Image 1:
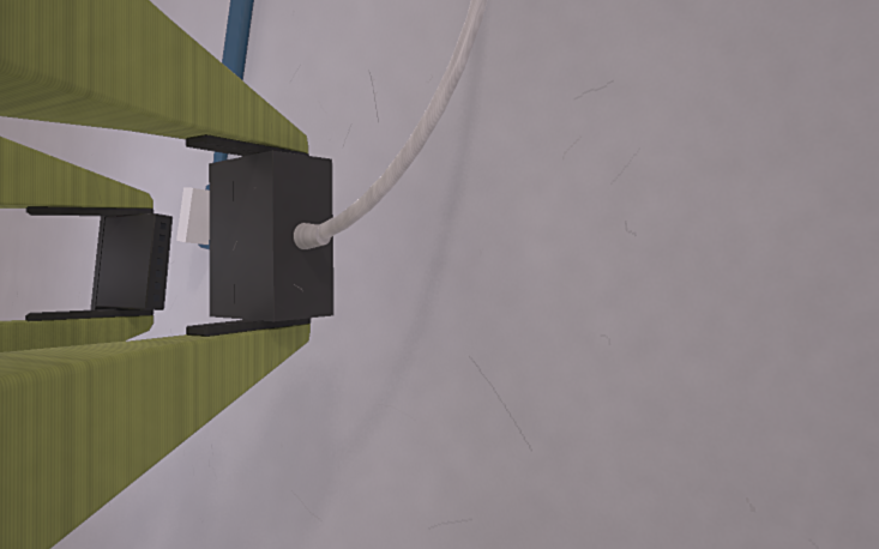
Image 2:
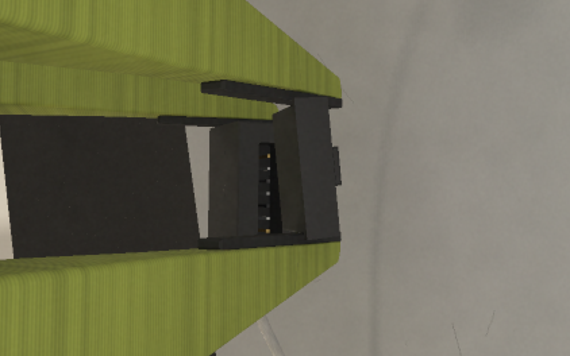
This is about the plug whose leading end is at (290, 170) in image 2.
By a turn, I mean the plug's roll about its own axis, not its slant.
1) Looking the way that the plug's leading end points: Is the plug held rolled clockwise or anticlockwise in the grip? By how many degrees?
Anticlockwise, 5.9°

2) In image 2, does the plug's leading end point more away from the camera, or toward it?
Away

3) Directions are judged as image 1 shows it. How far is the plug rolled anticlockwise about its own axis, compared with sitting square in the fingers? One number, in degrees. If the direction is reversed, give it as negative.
-5.9
